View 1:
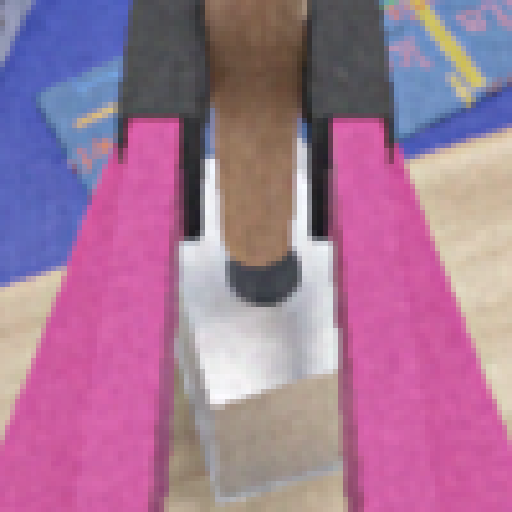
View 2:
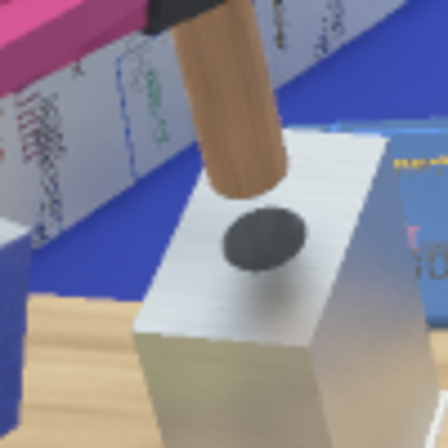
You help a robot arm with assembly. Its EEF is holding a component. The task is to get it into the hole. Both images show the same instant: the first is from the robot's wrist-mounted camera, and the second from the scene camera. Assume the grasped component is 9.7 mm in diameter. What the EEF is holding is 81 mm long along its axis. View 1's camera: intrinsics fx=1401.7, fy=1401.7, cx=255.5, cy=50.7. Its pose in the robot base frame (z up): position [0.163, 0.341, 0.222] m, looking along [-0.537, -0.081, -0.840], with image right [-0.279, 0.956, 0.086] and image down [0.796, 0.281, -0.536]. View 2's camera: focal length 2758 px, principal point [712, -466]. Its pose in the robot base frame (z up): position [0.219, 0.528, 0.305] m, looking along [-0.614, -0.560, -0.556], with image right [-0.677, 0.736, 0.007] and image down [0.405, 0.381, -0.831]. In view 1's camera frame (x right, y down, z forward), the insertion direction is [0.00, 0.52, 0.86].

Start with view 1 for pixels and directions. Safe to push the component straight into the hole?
Not yet. Shift the component 1.0 mm right and 1.2 mm toward the camera. Then push it straight in.
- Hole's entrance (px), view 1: [264, 270]
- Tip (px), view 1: [256, 230]
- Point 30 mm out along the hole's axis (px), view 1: [265, 170]
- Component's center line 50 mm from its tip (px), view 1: [255, 16]
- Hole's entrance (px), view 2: [264, 238]
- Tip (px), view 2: [248, 169]
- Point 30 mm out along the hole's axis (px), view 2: [219, 57]
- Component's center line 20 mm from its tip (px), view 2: [218, 46]
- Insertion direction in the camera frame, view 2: [0.08, 0.84, 0.54]
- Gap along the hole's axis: 10.2 mm
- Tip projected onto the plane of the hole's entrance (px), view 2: [262, 229]
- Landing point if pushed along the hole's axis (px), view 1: [256, 261]
